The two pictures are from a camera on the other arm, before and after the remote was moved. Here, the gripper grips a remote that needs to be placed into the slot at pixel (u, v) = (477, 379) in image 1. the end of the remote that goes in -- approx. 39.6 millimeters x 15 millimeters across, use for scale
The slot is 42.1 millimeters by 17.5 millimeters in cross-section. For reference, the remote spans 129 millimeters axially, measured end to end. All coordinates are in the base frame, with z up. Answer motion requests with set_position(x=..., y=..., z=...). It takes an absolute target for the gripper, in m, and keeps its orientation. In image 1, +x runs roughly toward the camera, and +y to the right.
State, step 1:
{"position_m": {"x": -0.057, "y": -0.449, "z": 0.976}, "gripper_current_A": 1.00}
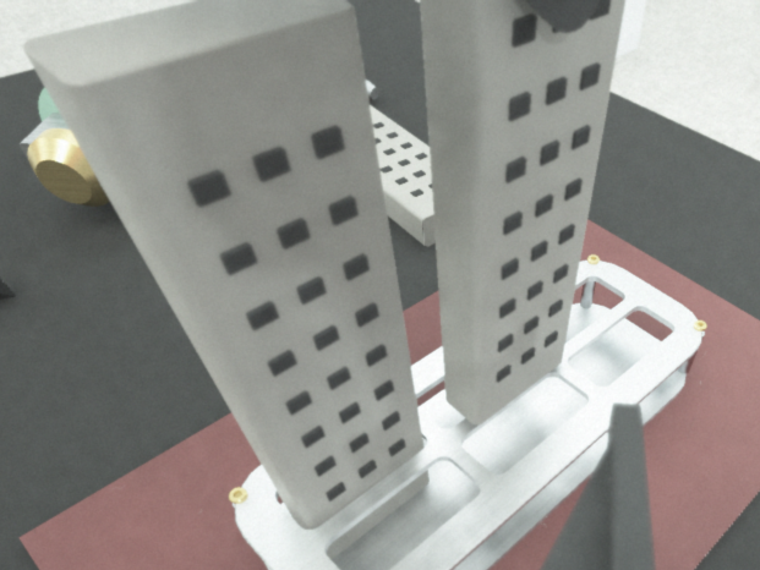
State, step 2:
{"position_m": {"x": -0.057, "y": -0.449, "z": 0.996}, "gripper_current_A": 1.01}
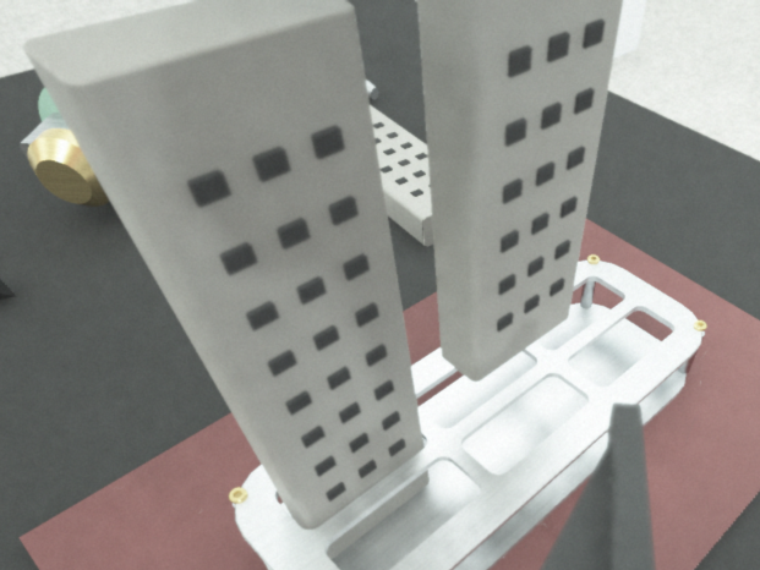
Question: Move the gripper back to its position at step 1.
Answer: set_position(x=-0.057, y=-0.449, z=0.976)
